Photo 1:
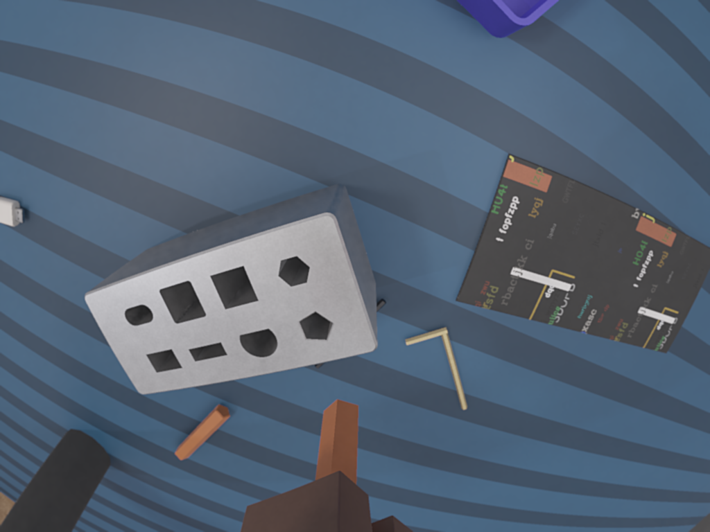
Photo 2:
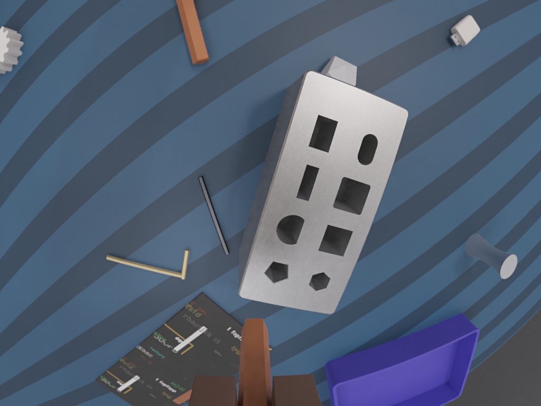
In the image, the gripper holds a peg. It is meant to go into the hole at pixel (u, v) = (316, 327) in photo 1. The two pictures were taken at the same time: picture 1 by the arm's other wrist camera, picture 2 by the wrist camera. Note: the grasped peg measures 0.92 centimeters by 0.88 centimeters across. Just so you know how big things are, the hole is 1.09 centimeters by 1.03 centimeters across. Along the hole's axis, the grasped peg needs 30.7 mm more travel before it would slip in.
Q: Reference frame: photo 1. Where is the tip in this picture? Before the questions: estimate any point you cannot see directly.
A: [342, 410]
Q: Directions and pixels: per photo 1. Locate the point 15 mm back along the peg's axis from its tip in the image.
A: [339, 455]
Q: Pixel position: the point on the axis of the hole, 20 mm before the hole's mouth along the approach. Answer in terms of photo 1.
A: [307, 365]
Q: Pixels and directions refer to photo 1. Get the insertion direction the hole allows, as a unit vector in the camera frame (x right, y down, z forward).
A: [0.04, -0.38, 0.92]
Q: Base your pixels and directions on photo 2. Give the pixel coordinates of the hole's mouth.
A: [277, 272]
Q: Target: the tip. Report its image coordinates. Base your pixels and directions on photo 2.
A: [254, 326]
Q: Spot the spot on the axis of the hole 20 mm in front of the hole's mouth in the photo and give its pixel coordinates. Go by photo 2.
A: [283, 297]
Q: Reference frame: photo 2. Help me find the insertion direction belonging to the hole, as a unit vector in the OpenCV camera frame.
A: [-0.08, -0.27, 0.96]
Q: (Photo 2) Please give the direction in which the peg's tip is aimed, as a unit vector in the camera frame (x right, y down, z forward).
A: [-0.04, -0.26, 0.97]
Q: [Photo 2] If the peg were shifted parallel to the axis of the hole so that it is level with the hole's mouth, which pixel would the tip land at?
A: [251, 283]
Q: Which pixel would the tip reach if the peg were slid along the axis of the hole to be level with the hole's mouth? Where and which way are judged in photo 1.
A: [348, 346]
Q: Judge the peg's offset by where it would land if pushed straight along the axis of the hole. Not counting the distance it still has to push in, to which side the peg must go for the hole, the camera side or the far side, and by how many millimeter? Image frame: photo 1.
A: To the camera side, 4.9 mm.
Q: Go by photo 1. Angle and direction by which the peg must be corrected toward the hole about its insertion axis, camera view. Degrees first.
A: 15.9° clockwise
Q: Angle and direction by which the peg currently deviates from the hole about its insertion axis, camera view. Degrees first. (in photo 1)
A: 15.9° counterclockwise
